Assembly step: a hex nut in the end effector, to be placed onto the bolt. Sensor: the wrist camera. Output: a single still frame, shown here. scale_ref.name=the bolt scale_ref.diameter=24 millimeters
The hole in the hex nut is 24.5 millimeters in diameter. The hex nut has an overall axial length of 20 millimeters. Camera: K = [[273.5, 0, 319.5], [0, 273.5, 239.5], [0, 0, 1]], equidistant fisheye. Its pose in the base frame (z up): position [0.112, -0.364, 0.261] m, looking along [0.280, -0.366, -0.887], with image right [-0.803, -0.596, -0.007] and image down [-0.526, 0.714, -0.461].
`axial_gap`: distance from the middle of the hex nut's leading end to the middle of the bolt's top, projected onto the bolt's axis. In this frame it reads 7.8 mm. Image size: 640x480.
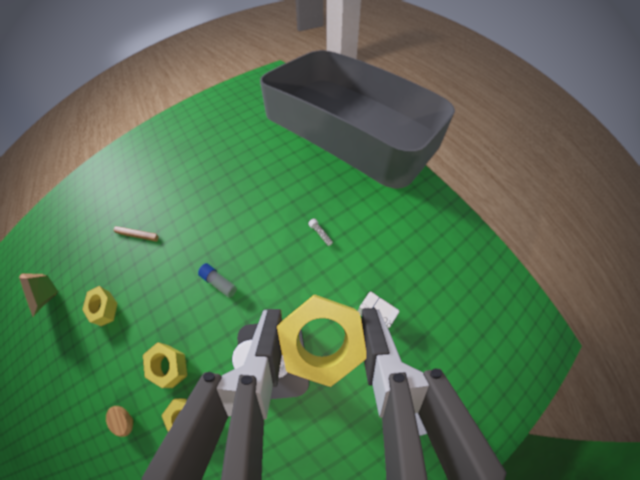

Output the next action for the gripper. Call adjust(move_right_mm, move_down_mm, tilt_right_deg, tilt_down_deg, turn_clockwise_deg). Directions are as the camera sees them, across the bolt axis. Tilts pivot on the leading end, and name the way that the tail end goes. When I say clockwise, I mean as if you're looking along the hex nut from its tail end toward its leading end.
adjust(-39.3, 14.6, -1, -18, 0)
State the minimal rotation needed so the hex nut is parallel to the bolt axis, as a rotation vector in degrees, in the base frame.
[14, 11, 0]
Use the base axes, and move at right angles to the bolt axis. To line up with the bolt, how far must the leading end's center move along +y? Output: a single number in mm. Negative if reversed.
35.2
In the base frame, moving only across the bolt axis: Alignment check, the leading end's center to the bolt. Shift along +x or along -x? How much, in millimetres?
22.8 mm +x
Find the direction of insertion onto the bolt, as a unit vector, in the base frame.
[0.00, 0.00, -1.00]
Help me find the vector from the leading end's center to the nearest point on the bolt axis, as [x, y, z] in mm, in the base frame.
[22.8, 35.2, 0.0]
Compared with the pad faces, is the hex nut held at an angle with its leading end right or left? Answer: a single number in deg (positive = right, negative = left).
0
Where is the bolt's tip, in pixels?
(252, 360)
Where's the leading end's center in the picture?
(321, 335)
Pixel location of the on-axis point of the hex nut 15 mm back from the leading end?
(322, 340)
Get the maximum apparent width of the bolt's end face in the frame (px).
38
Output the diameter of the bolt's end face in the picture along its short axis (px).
36
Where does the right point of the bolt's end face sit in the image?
(270, 361)
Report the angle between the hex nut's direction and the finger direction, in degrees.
29
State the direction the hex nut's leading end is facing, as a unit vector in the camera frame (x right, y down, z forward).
[0.00, 0.16, 0.99]
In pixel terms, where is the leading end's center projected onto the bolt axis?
(248, 359)
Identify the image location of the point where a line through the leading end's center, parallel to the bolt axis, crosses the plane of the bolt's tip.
(321, 336)
